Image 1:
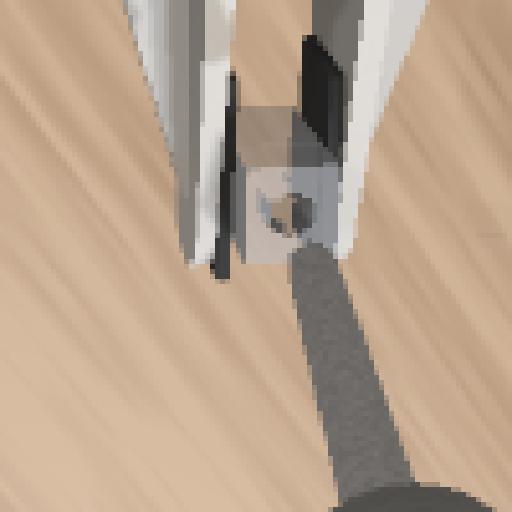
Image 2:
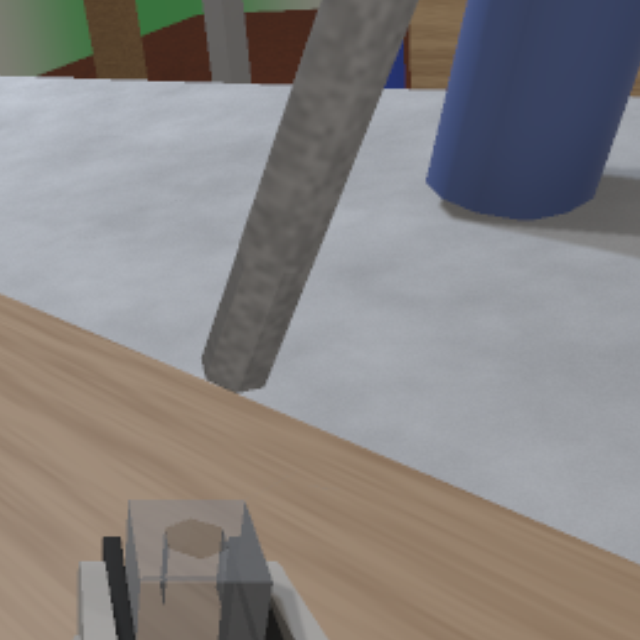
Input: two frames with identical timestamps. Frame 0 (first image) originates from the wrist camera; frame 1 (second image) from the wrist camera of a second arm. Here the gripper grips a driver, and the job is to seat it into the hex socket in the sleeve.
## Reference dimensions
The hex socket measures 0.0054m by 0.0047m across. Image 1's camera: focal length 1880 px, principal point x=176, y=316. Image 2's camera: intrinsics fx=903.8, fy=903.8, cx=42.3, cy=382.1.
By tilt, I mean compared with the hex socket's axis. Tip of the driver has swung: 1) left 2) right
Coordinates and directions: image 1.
2
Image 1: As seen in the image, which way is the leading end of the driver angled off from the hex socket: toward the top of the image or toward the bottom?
bottom
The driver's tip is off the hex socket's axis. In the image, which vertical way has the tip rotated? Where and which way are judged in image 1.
Down
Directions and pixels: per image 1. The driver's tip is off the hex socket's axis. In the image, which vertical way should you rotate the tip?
Up
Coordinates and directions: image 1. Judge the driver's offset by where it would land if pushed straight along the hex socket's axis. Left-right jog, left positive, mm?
-1 mm
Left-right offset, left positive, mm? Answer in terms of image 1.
1 mm
